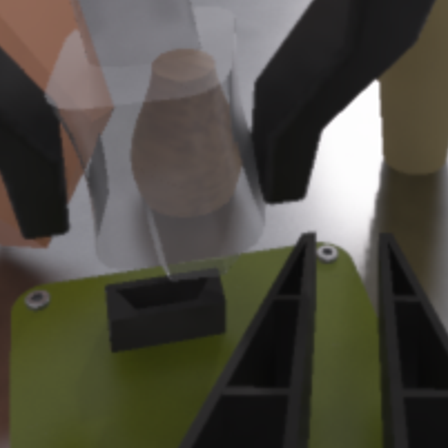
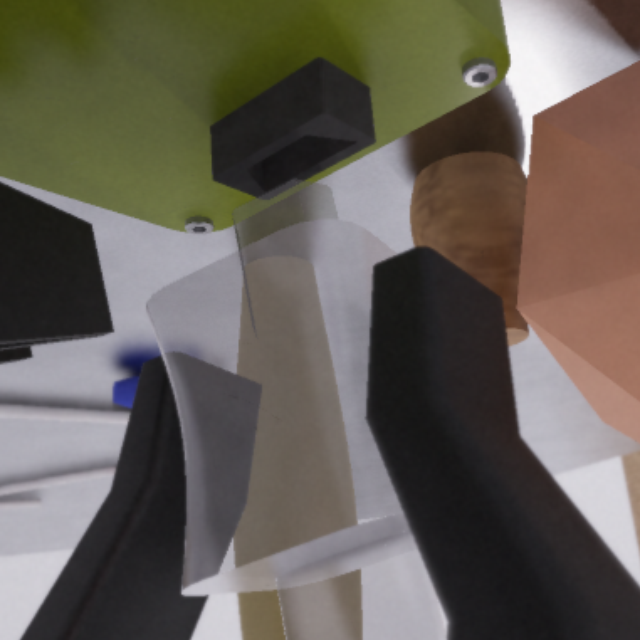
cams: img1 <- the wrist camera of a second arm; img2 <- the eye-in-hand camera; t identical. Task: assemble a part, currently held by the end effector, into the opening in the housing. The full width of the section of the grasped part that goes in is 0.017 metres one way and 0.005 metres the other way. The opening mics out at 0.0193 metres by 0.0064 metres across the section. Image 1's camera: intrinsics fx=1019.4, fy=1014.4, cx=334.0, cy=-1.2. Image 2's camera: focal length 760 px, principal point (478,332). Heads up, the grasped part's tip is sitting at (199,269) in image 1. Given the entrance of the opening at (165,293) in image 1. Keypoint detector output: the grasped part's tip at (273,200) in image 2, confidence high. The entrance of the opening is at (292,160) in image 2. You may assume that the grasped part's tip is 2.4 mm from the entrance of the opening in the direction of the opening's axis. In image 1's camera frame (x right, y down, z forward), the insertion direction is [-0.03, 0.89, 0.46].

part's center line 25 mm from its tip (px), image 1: (175,175)
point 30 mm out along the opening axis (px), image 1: (158,174)
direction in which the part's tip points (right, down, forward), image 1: [0.12, 0.86, 0.49]
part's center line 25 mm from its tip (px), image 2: (304,351)
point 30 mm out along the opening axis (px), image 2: (308,362)
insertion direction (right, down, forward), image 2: [-0.14, -0.95, 0.29]
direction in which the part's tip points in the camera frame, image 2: [-0.27, -0.89, 0.36]
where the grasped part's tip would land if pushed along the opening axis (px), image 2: (272,186)
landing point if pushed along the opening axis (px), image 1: (200,277)

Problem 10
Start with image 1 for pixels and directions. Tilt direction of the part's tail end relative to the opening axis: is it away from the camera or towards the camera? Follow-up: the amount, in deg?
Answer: 0.9 deg towards

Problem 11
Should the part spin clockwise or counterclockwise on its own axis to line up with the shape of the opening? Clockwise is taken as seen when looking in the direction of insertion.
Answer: counterclockwise

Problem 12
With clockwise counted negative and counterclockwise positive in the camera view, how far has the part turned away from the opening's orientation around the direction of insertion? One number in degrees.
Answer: -13.9°

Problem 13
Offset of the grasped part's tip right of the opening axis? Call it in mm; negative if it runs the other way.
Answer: 7

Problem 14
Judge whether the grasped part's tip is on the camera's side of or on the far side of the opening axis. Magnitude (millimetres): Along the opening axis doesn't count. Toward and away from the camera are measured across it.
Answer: 4 mm to the far side

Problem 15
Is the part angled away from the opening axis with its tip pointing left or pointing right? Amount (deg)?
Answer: 9.3 deg right

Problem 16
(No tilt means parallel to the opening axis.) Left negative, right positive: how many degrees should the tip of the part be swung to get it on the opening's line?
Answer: -9.3°

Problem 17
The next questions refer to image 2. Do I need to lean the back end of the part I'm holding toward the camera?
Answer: No.

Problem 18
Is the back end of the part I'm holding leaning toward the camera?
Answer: Yes.
